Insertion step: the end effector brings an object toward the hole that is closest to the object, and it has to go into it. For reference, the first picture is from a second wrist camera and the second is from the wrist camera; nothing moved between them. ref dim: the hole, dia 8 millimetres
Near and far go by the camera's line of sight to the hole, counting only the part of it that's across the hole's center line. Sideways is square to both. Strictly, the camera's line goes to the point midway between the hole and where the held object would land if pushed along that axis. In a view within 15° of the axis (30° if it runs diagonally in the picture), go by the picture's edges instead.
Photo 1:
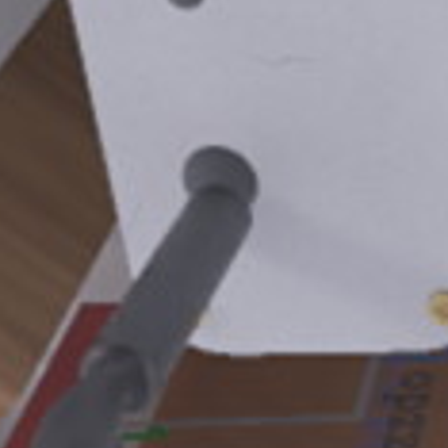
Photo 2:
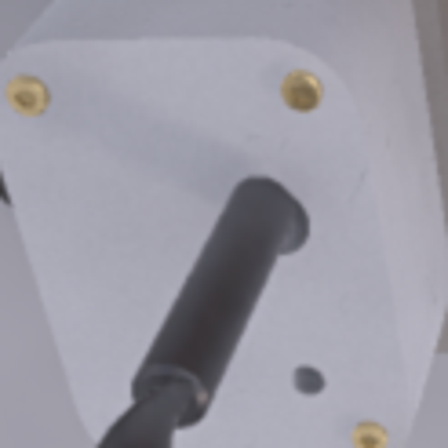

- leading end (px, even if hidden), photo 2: [265, 203]
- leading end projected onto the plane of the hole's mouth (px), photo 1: [224, 207]
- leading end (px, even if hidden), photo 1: [220, 213]
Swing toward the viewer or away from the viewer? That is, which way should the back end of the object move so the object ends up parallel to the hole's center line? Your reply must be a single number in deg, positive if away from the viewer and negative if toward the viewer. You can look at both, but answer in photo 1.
0.9
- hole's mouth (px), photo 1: [220, 181]
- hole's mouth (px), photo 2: [273, 221]
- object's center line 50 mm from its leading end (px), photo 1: [78, 446]
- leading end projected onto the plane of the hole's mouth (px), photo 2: [268, 196]
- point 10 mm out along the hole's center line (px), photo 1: [196, 219]
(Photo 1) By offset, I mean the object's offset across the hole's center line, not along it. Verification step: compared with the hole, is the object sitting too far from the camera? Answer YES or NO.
YES
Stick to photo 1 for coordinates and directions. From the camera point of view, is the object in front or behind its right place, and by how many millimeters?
Behind, 2.4 mm
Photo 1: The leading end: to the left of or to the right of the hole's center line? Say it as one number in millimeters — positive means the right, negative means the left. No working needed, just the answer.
1.7
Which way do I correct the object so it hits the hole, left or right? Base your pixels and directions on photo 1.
left
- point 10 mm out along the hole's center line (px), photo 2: [252, 265]
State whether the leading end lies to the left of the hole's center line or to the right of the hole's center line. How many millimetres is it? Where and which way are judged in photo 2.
left, 1.5 mm
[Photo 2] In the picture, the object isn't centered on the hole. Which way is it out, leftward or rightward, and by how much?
Leftward, 1.5 mm
